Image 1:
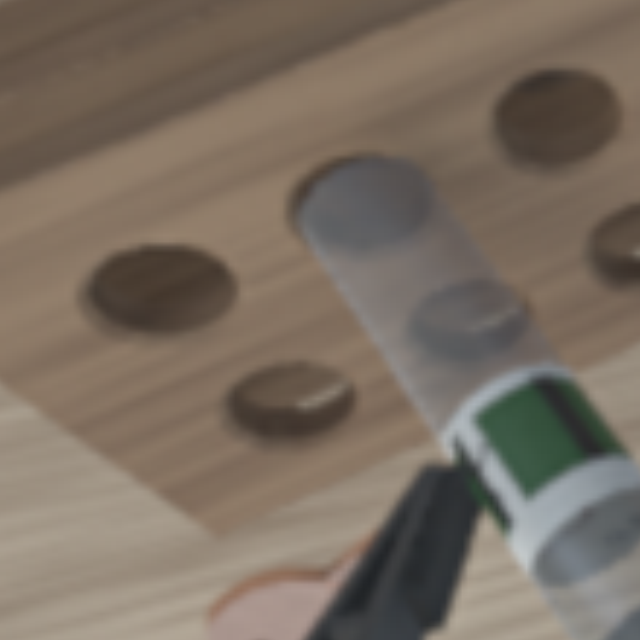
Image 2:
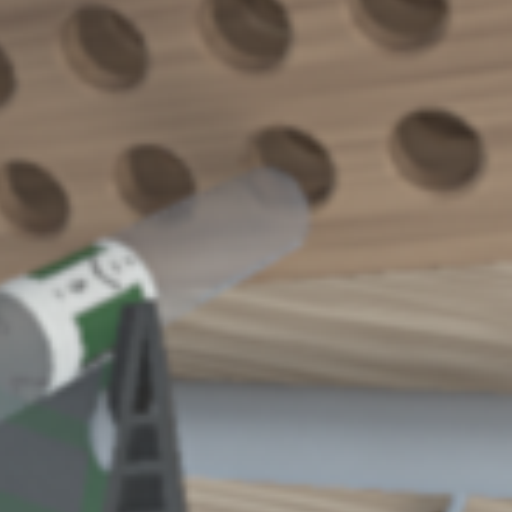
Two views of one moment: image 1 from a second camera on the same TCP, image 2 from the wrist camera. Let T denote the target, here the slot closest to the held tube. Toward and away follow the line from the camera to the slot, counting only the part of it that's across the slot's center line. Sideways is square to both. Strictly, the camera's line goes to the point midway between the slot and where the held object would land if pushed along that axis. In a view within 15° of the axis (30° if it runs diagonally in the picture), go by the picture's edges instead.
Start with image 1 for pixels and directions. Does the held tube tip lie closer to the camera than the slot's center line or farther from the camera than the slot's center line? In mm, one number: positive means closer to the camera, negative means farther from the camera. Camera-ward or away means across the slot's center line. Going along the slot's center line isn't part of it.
5.1

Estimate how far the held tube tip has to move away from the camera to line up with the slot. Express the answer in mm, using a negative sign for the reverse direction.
5.1

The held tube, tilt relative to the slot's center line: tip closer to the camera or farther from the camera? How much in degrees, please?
5 deg closer

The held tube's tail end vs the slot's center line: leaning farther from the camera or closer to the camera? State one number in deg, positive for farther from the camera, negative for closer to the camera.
5

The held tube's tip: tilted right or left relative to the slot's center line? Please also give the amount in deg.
20 deg left

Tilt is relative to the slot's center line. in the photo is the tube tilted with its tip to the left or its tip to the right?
left
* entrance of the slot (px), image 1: (365, 208)
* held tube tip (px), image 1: (362, 199)
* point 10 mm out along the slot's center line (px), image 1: (370, 261)
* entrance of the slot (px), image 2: (287, 171)
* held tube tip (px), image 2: (276, 207)
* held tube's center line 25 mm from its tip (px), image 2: (178, 258)
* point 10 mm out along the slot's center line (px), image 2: (268, 200)
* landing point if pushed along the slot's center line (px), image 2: (283, 195)
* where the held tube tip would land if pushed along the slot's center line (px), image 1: (360, 178)

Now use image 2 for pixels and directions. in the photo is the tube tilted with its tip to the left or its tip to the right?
right

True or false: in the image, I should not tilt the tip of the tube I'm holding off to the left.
False
